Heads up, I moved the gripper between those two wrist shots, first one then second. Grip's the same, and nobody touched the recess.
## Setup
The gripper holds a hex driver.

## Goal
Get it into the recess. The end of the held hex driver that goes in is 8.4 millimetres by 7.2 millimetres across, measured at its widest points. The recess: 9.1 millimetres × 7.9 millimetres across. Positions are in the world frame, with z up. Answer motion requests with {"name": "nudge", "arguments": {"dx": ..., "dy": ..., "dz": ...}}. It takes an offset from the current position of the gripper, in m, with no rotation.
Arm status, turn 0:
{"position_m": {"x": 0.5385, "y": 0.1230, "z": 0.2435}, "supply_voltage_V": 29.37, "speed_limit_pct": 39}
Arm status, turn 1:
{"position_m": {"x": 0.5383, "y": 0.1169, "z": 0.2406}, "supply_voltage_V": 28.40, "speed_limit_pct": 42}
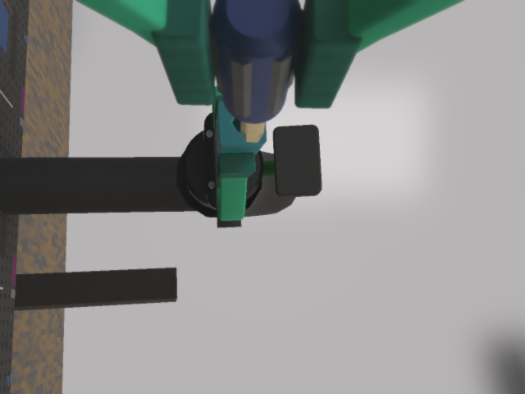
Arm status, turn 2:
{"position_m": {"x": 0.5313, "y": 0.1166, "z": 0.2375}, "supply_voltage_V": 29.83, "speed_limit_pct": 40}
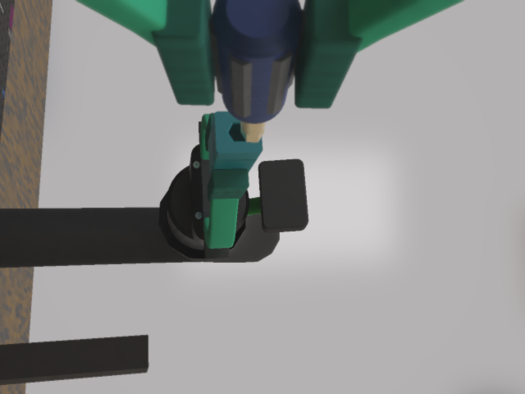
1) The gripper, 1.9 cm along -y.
{"name": "nudge", "arguments": {"dx": 0.0000, "dy": -0.0190, "dz": 0.0000}}
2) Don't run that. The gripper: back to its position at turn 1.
{"name": "nudge", "arguments": {"dx": 0.0070, "dy": 0.0003, "dz": 0.0031}}
